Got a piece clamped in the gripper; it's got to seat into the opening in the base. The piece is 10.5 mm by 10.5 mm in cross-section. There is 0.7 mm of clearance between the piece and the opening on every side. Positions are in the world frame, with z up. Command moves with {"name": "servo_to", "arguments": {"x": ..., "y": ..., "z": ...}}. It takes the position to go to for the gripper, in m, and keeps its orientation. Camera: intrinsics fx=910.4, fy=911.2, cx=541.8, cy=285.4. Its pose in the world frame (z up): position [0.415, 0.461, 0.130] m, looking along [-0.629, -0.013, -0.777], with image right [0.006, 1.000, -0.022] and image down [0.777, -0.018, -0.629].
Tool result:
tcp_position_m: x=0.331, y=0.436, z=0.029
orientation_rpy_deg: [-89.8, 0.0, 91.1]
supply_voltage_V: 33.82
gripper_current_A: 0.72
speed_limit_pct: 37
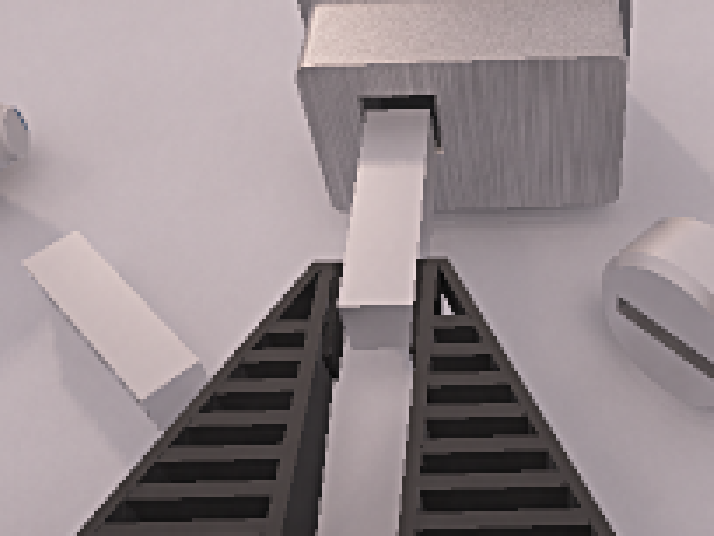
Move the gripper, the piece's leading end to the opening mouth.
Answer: {"name": "servo_to", "arguments": {"x": 0.329, "y": 0.436, "z": 0.029}}
